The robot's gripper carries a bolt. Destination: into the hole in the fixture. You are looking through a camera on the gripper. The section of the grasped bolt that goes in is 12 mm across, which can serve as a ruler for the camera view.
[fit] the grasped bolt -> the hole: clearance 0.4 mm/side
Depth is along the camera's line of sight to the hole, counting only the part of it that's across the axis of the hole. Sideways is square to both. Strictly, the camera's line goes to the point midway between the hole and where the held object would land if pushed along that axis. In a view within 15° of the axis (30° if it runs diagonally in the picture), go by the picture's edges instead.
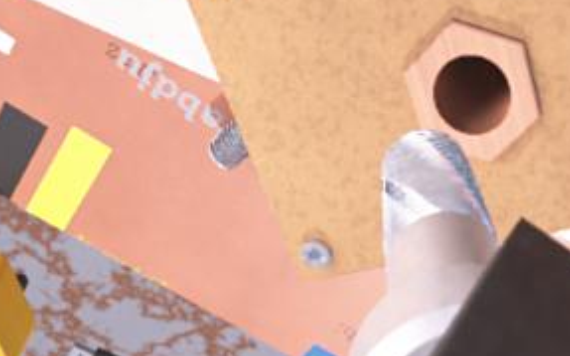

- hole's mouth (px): (472, 95)
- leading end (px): (426, 174)
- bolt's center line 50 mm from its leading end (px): (454, 307)
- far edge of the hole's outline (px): (456, 131)
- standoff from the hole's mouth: 36.9 mm
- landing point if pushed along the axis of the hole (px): (465, 86)
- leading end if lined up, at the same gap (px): (434, 185)
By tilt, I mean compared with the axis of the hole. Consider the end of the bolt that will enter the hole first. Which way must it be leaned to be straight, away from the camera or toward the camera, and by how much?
Toward the camera, 13°
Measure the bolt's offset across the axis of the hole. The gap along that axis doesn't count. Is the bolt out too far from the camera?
No
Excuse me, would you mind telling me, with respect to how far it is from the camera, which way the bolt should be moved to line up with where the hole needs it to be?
Farther from the camera
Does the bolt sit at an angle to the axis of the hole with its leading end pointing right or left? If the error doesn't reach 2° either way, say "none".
left
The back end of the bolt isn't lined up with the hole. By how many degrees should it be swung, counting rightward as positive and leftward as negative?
-8°
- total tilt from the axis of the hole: 16°
